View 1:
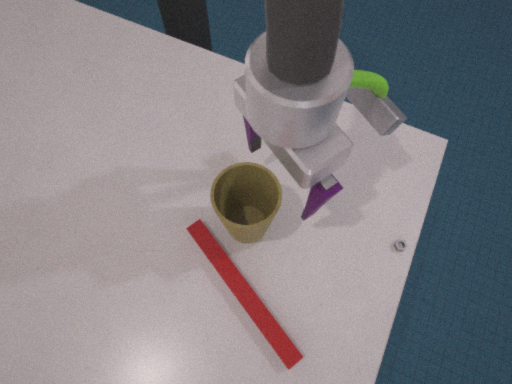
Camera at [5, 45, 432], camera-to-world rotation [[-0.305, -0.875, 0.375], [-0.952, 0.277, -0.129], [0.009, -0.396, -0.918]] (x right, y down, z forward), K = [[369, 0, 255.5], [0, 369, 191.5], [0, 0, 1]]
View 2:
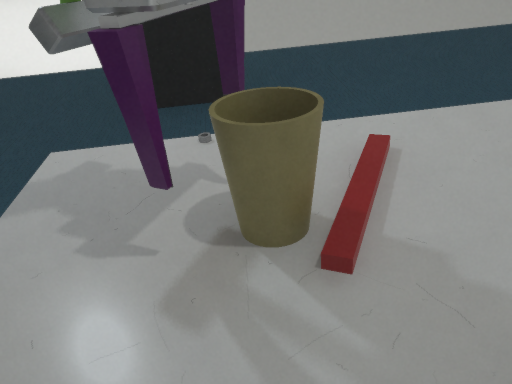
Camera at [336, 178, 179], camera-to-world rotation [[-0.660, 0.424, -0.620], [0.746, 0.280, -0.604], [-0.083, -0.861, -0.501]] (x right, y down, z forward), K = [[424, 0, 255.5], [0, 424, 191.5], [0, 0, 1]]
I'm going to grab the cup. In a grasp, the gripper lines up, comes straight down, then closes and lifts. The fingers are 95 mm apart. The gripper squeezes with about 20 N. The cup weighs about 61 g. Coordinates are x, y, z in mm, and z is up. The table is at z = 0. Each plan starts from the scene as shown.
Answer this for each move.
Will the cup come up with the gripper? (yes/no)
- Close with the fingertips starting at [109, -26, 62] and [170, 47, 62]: yes
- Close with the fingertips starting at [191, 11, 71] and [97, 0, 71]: yes
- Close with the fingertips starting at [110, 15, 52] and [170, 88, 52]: no
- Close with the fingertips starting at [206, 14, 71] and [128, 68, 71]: no
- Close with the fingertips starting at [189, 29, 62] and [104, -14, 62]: yes
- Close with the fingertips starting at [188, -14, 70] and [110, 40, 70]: yes
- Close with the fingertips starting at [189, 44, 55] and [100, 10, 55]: yes
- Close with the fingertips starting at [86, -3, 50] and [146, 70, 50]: no
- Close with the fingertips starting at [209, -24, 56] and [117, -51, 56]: no
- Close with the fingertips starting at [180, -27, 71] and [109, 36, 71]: yes
